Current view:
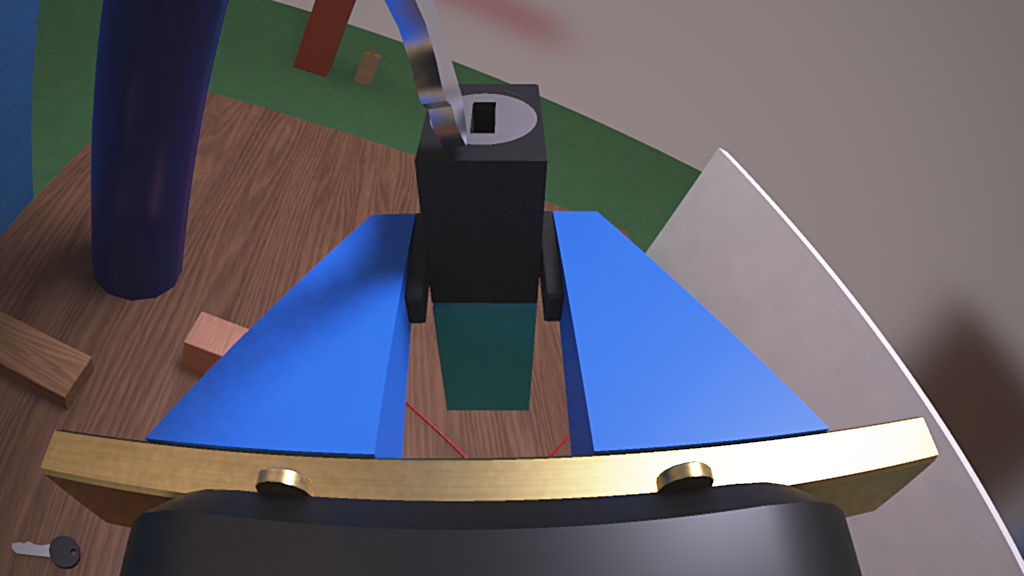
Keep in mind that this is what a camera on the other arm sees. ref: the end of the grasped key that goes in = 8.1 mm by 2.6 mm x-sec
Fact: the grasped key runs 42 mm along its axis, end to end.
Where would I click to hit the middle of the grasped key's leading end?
(455, 139)
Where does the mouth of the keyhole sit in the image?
(483, 117)
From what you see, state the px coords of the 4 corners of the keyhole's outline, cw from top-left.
(472, 102), (495, 102), (495, 133), (469, 133)
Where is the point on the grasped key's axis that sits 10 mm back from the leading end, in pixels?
(435, 77)
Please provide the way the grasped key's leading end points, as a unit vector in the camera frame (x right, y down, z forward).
[0.15, 0.46, 0.87]
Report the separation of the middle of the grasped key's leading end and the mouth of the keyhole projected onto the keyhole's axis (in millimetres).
1.3
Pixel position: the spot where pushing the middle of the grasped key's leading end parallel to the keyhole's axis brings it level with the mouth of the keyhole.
(456, 148)
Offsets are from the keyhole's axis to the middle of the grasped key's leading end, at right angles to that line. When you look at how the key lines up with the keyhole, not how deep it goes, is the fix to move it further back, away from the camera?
Yes
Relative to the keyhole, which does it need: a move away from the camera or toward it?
away
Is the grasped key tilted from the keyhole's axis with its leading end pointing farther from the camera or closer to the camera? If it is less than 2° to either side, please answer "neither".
Farther
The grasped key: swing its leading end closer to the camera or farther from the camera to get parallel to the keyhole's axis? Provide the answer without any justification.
Closer
